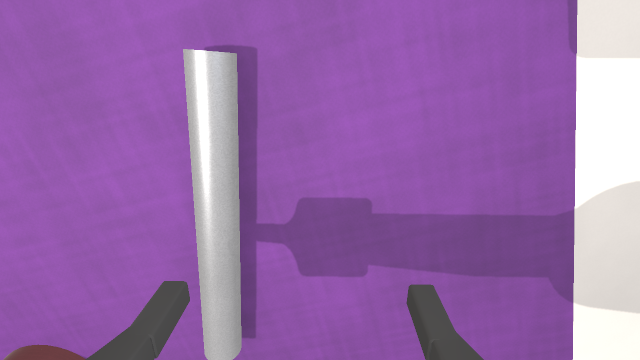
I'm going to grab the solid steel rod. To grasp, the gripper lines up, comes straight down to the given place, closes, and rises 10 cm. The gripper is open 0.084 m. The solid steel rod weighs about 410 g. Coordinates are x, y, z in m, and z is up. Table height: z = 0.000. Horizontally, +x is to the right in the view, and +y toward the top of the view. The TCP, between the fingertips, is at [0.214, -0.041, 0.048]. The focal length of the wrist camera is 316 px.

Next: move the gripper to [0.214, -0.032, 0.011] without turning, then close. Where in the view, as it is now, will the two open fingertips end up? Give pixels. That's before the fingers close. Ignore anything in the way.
[217, 225] and [390, 227]

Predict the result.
A finger hits the solid steel rod on the way in.

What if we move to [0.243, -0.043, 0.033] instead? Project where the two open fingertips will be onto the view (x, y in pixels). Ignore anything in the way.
[270, 271] and [465, 274]

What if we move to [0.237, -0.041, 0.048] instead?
[249, 291] and [469, 295]
